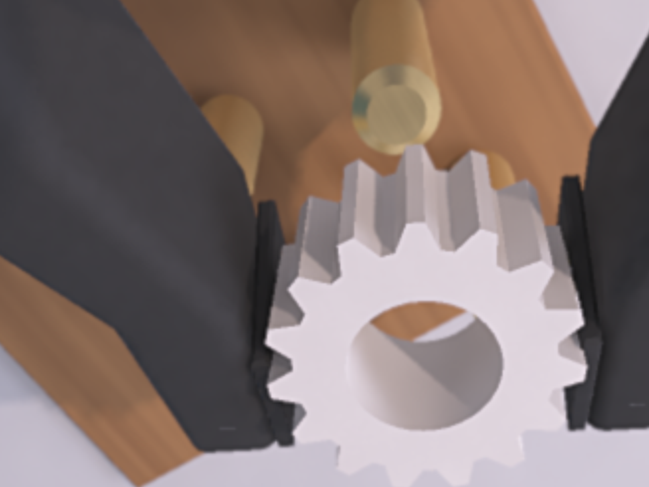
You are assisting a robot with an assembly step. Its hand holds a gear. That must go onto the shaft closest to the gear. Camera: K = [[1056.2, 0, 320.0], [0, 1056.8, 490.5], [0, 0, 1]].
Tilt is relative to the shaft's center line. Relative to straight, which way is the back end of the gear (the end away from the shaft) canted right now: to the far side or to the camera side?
Far side

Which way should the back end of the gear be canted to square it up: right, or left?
It should be canted right.

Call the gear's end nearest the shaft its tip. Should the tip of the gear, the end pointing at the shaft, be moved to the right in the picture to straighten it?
No

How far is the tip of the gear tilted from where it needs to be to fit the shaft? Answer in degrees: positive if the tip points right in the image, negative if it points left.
+2.4°

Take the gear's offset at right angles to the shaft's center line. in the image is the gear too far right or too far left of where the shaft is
too far right

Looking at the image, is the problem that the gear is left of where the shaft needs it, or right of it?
It's right of it.

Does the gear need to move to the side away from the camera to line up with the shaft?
No
